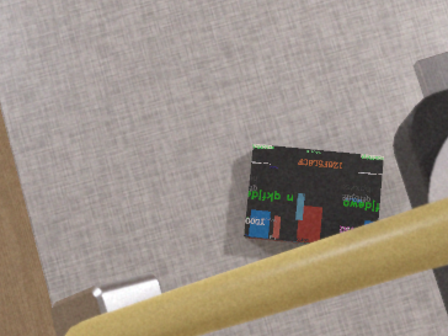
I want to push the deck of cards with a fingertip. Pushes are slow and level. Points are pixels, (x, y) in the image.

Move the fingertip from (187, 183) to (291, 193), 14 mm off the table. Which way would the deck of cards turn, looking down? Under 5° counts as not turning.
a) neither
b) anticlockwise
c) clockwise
a

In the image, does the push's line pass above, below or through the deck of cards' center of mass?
Through it

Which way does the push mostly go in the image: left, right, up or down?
right
